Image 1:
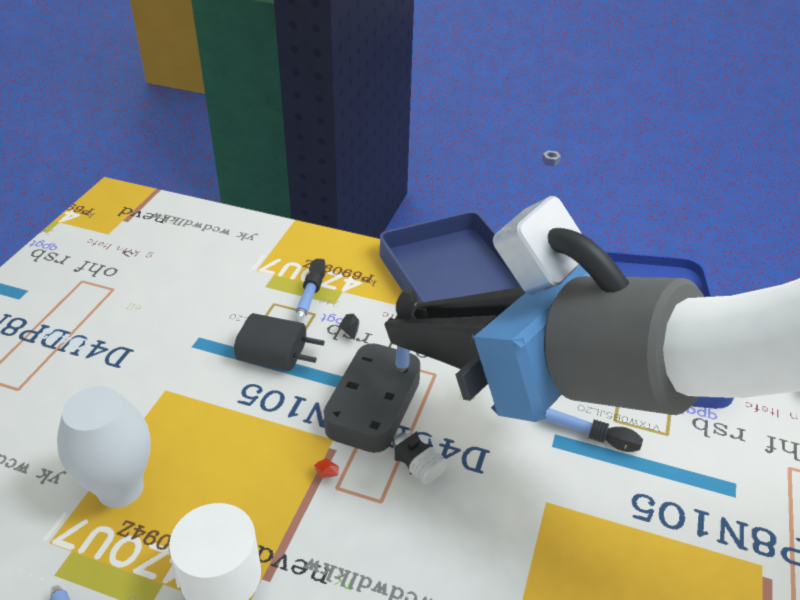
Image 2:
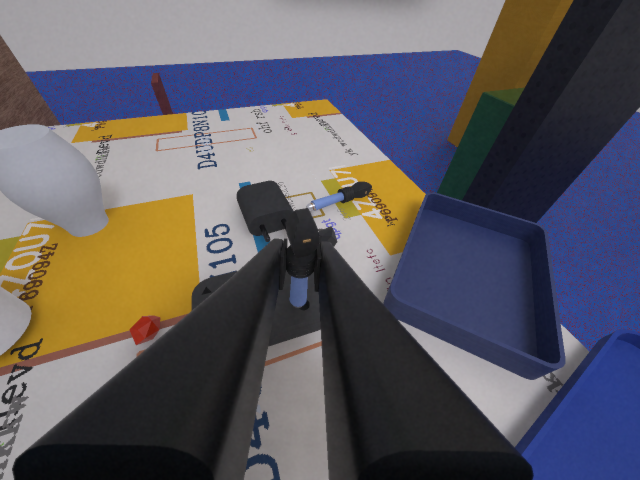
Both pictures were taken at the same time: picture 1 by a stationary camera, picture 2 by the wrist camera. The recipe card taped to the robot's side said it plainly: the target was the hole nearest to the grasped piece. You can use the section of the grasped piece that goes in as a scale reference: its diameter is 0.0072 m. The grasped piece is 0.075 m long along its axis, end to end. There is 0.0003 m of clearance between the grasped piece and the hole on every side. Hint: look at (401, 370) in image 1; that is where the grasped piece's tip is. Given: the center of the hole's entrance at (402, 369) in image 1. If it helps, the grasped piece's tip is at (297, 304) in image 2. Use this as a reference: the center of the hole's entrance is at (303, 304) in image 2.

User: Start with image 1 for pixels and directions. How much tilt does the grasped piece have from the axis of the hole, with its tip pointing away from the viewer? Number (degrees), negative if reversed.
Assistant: -2

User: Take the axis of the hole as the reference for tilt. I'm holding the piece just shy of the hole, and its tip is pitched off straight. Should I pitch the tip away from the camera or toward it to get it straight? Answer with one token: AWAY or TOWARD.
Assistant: AWAY

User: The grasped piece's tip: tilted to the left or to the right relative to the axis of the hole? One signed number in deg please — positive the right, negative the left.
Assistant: -2

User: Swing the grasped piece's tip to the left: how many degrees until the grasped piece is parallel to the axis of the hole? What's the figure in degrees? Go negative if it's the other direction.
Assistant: -2

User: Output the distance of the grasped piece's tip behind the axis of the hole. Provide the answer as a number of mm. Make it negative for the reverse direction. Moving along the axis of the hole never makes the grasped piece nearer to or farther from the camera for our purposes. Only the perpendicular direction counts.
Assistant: -4

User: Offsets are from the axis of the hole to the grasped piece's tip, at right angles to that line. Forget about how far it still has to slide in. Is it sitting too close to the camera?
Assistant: Yes
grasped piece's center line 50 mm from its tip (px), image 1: (405, 318)
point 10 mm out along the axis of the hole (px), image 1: (403, 359)
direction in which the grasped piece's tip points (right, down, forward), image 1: [-0.05, 0.77, 0.63]
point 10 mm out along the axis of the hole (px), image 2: (303, 296)
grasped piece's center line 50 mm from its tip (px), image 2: (301, 252)
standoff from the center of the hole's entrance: 3 mm
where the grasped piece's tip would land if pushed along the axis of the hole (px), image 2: (297, 307)
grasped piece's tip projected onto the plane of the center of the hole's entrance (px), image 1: (401, 373)

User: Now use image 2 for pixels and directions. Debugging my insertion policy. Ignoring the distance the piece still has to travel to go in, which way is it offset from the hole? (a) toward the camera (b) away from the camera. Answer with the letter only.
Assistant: a

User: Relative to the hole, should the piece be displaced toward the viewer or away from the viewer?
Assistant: Away from the viewer
